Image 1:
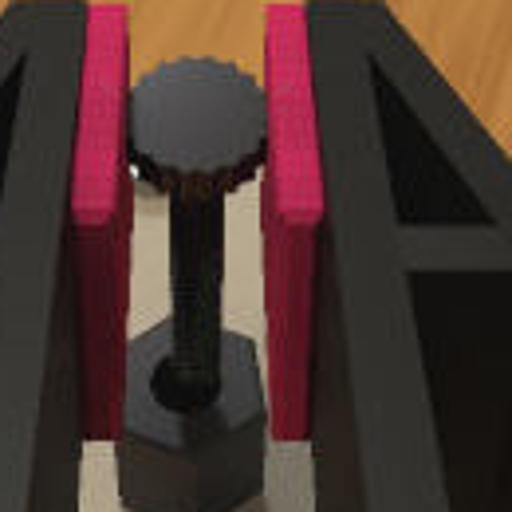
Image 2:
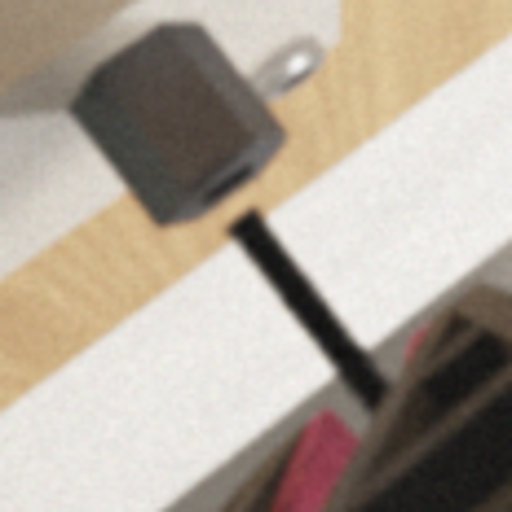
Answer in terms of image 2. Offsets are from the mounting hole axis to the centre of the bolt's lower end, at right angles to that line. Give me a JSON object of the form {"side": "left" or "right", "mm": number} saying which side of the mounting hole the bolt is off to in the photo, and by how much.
{"side": "left", "mm": 1}
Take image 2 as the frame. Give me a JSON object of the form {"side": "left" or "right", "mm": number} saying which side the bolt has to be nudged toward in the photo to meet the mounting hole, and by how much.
{"side": "right", "mm": 1}
